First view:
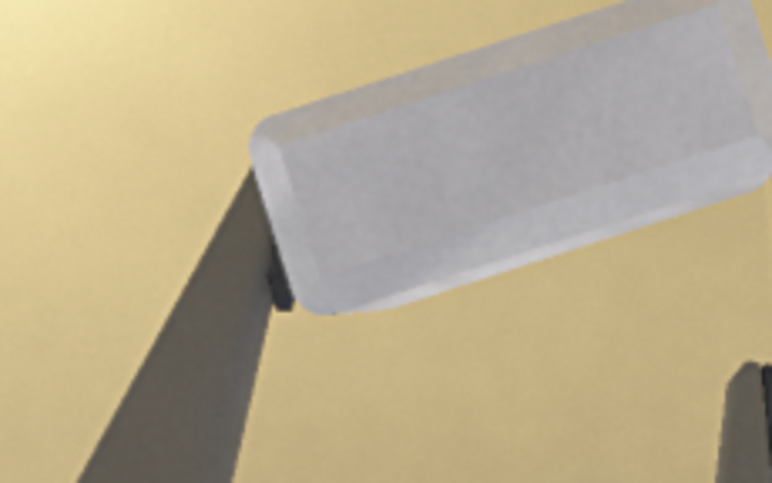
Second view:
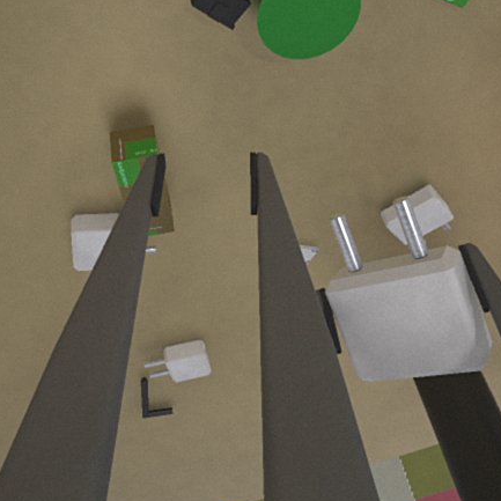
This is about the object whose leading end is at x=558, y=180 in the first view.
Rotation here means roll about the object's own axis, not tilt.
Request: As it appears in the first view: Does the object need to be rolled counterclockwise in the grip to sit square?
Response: No

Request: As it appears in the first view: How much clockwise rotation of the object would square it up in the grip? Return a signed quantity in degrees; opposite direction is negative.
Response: 17
